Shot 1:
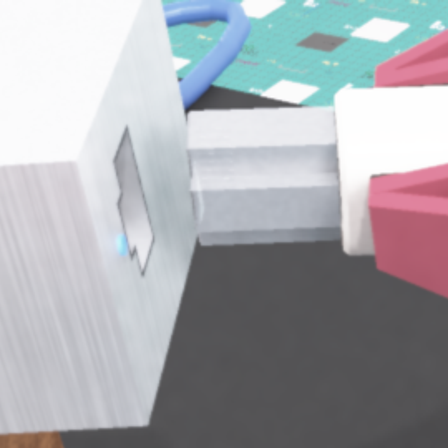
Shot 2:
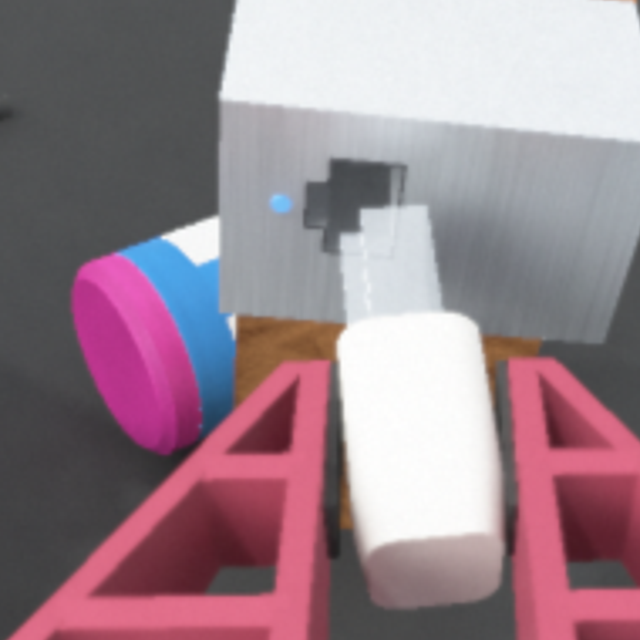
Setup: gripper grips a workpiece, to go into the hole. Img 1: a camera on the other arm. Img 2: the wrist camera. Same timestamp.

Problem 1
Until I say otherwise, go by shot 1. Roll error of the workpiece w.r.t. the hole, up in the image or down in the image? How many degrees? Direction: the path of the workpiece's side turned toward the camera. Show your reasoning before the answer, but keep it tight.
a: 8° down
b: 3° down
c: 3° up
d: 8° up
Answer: Across its tip, its midline runs from x=186, y=129 to x=200, y=226
Matched to the hole, that would run from x=187, y=126 to x=199, y=230
So it's rolled about 8° down in the image
Answer: a
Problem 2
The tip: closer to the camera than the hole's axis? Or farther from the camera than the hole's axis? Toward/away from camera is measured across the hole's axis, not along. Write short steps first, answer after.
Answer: Shot 1: tip at x=193, y=179, hole at x=134, y=202
Shot 2: tip at x=394, y=245, hole at x=362, y=210
Let g be the gap along the axis, d the offset away from shot 1's camera, and s the offset downward in shot 1
s ≈ -1.8 mm
In shot 1 it looks 6.2 mm out along the axis: 0.97 g + 0.24 d = 6.2
In shot 2 it looks 3.4 mm across the axis (right is positive): 0.86 d - 0.51 s = 3.4
Solving: g = 5.7 mm, d = 2.9 mm
Answer: farther
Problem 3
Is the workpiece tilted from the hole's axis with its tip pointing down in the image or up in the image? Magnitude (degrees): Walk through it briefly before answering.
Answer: Tip at x=193, y=179
10 mm back along its center line: x=290, y=175
If it were straight, that would be at x=289, y=173
The difference has a component of 2.6 px down in the image
At about 10.13 px/mm, that's 2.6 / 10.13 = 0.3 mm
Its rear end leans asin(0.3 / 10) = 2° that way, so its tip points up in the image
Answer: 2° up
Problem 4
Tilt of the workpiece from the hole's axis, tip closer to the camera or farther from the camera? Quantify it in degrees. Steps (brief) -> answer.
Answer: Tip at x=193, y=179
10 mm back along its center line: x=290, y=175
If it were straight, that would be at x=289, y=173
The difference has a component of 1.8 px farther from the camera
At about 1.4 px/mm, that's 1.8 / 1.4 = 1.3 mm
Its rear end leans asin(1.3 / 10) = 7° that way, so its tip points closer to the camera
Answer: 7° closer
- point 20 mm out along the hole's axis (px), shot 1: x=329, y=189
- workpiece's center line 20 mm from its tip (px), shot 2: x=414, y=402
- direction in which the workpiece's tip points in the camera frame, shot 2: [-0.11, -0.79, 0.61]
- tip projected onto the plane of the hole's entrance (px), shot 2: x=394, y=210
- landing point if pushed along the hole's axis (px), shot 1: x=139, y=183
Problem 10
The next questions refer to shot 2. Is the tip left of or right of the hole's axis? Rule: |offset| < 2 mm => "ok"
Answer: right
